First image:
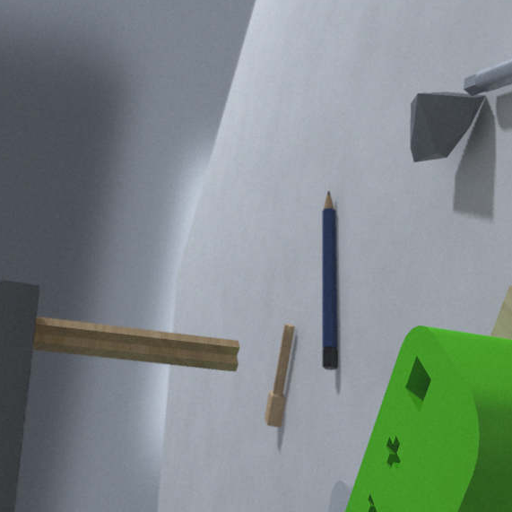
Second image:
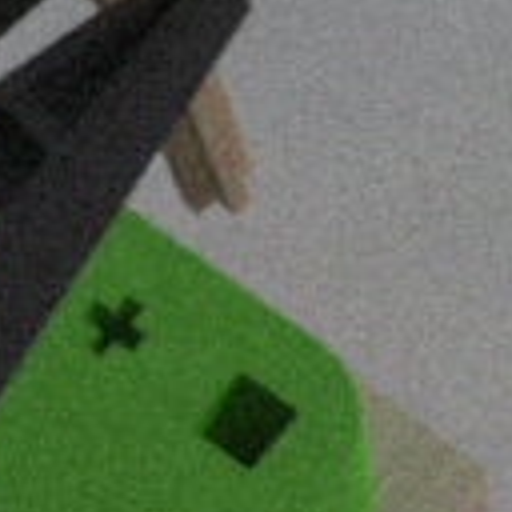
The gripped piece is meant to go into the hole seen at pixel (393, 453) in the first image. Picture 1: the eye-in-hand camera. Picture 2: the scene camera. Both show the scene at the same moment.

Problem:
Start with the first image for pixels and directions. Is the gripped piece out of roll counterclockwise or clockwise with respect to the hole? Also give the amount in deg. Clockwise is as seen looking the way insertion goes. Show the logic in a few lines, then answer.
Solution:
Across its leading end, its midline runs from (230, 367) to (239, 344)
Matched to the hole, that would run from (231, 369) to (238, 342)
So it's rolled about 9° clockwise
Answer: Clockwise, 9°
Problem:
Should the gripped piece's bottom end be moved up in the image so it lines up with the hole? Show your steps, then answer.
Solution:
Leading end at (234, 356), hole at (393, 453)
Gap along the axis ≈ 40.2 mm
Pushed straight in, it lands at (400, 380)
Its miss has a component of 73.7 px up in the image
Scale that way ≈ 4.49 px/mm
Offset = 73.7 / 4.49 = 16.4 mm
Answer: No
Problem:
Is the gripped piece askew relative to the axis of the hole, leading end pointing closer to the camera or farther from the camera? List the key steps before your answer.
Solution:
If it were straight, the gripped piece would be seen about 79° from end-on
It's seen about 74° from end-on
Its tail end leans 79 - 74 = 5° closer to the camera, so its leading end points farther from the camera
Answer: Farther
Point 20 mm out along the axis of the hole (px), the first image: (310, 441)
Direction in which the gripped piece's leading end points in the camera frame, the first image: [0.97, 0.16, 0.17]
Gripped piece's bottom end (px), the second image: (217, 185)
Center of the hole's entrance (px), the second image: (114, 326)
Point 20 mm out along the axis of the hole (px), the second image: (88, 250)
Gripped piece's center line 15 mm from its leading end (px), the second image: (194, 126)
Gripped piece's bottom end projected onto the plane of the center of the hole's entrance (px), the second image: (256, 345)
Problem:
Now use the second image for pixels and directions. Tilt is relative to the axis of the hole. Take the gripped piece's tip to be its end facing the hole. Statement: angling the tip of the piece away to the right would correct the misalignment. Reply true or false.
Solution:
false
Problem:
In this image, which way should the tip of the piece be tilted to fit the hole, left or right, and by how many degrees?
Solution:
Left, 3 degrees
